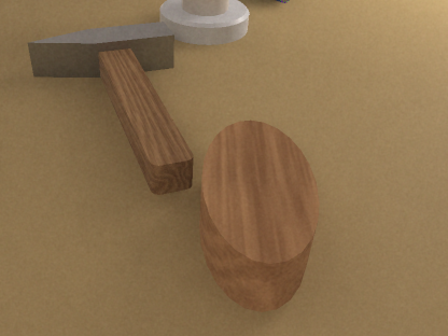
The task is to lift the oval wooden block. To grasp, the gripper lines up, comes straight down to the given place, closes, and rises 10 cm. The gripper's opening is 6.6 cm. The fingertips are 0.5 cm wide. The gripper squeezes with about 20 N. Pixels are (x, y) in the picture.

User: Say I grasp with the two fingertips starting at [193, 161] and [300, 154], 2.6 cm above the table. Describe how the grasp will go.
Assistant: It's held firmly, and lifts cleanly.
